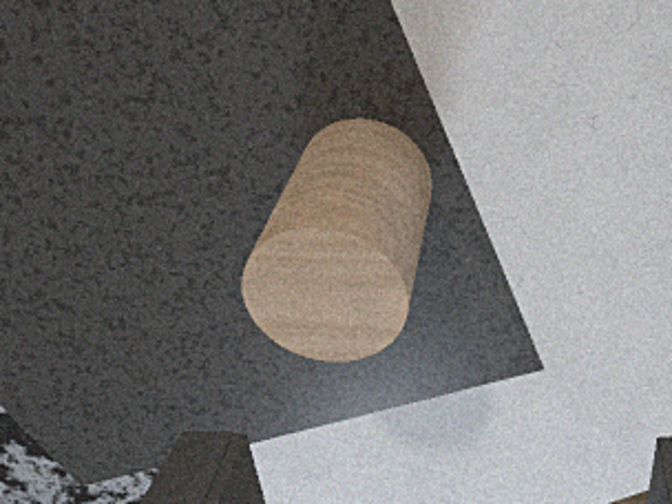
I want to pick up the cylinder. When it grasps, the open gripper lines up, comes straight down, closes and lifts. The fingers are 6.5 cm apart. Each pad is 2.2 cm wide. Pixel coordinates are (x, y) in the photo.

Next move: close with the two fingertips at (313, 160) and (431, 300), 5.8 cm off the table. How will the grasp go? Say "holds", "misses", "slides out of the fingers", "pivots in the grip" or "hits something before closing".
holds
